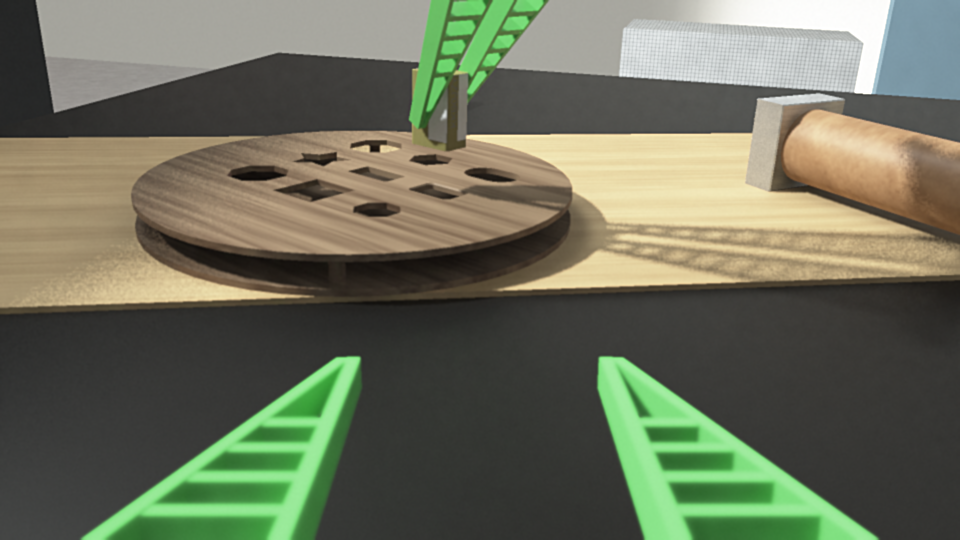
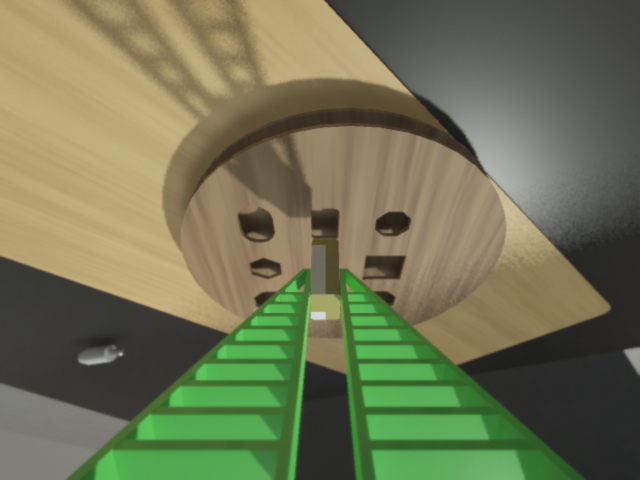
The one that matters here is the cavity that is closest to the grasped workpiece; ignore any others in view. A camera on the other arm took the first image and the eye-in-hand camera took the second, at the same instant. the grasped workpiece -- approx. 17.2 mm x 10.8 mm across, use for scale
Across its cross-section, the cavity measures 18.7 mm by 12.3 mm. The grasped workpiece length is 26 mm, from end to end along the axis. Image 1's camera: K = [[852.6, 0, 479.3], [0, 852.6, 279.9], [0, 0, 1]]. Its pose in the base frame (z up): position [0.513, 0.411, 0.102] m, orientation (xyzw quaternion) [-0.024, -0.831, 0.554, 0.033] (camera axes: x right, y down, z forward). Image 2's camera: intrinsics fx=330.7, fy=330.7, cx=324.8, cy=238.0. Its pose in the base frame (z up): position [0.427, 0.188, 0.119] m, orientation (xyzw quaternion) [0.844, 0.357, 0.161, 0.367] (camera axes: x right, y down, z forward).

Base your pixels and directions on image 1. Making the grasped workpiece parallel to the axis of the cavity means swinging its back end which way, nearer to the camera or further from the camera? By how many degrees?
0°
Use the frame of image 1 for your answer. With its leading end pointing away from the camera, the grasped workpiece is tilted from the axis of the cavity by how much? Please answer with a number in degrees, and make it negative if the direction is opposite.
0
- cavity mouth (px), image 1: (438, 190)
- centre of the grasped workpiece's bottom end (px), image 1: (438, 145)
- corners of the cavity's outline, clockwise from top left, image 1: (407, 189), (430, 182), (469, 192), (446, 200)
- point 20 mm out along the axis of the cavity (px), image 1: (439, 136)
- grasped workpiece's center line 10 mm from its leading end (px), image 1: (439, 116)
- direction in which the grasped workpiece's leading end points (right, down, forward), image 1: [-0.04, 0.93, 0.38]
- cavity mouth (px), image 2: (324, 224)
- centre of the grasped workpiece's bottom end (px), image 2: (325, 253)
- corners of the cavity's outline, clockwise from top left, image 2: (310, 209), (338, 209), (337, 238), (311, 239)
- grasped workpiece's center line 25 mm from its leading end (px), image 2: (325, 305)
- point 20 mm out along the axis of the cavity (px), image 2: (325, 259)
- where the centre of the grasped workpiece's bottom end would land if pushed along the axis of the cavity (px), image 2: (324, 224)
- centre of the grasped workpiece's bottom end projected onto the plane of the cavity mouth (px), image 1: (438, 191)
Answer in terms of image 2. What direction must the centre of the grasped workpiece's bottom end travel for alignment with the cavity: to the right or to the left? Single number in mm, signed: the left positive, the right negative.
+0.1
